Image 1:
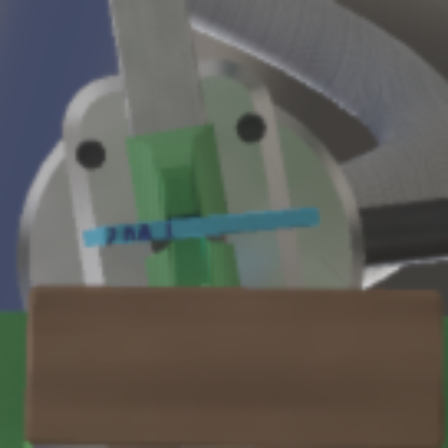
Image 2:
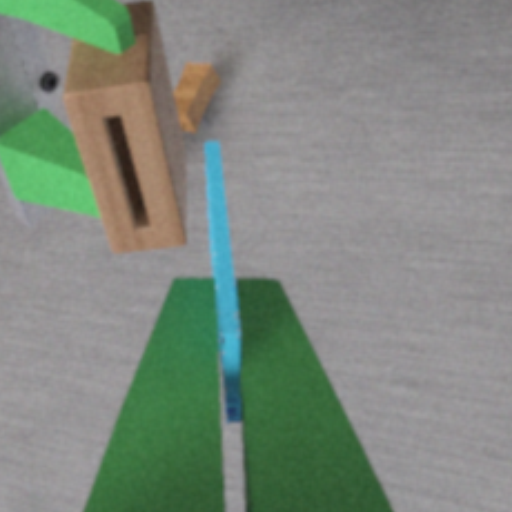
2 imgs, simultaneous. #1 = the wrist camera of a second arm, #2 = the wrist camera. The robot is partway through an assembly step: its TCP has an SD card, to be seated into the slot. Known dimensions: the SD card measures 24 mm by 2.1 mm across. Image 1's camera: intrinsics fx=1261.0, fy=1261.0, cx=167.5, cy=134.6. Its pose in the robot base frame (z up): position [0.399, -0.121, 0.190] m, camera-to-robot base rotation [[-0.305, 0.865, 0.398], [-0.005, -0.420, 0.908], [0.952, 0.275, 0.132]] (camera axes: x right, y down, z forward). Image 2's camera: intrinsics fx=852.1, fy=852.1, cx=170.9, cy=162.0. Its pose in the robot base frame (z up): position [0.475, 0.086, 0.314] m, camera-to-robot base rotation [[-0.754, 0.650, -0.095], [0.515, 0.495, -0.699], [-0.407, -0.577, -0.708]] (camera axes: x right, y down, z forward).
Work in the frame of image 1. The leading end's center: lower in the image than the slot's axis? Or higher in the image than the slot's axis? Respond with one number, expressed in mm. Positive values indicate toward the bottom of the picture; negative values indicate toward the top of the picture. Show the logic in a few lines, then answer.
Leading end at (213, 225), slot at (221, 352)
Gap along the axis ≈ 5.6 mm
Pushed straight in, it lands at (215, 223)
Its miss has a component of 129.8 px toward the top of the picture
Scale that way ≈ 9.65 px/mm
Offset = 129.8 / 9.65 = 13.5 mm
Answer: -13.5
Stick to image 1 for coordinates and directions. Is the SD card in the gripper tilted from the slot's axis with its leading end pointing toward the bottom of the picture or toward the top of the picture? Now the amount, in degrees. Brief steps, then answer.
Leading end at (213, 225)
30 mm back along its center line: (174, 230)
If it were straight, that would be at (203, 236)
The difference has a component of 6.1 px toward the top of the picture
At about 7.54 px/mm, that's 6.1 / 7.54 = 0.8 mm
Its rear end leans asin(0.8 / 30) = 2° that way, so its leading end points toward the bottom of the picture
Answer: Down, 2 degrees
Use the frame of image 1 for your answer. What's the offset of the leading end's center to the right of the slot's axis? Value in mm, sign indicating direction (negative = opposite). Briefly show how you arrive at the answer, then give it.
Leading end at (213, 225), slot at (221, 352)
Gap along the axis ≈ 5.6 mm
Pushed straight in, it lands at (215, 223)
Its miss has a component of 4.9 px to the left
Scale that way ≈ 9.58 px/mm
Offset = 4.9 / 9.58 = 0.5 mm
Answer: -0.5
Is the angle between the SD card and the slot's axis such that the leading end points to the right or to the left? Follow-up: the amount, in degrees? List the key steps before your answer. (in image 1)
Leading end at (213, 225)
30 mm back along its center line: (174, 230)
If it were straight, that would be at (203, 236)
The difference has a component of 29.6 px to the left
At about 7.52 px/mm, that's 29.6 / 7.52 = 3.9 mm
Its rear end leans asin(3.9 / 30) = 7° that way, so its leading end points to the right
Answer: Right, 7 degrees
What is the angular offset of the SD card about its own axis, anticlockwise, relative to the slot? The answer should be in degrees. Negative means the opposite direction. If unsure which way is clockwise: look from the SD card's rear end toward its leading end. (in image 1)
-6
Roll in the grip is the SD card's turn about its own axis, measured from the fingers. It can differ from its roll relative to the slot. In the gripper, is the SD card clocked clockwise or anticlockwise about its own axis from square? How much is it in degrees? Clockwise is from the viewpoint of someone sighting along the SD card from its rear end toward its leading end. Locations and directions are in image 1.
Anticlockwise, 4 degrees
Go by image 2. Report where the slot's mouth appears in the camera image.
(129, 177)
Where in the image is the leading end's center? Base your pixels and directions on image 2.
(214, 193)
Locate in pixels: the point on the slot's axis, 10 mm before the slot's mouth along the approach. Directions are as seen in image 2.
(126, 221)
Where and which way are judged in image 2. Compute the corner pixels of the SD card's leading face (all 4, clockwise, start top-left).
(204, 141), (219, 140), (222, 239), (209, 240)
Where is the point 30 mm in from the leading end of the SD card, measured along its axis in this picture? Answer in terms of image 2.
(231, 369)
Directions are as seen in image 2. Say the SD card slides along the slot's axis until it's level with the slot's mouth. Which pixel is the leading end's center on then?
(212, 169)
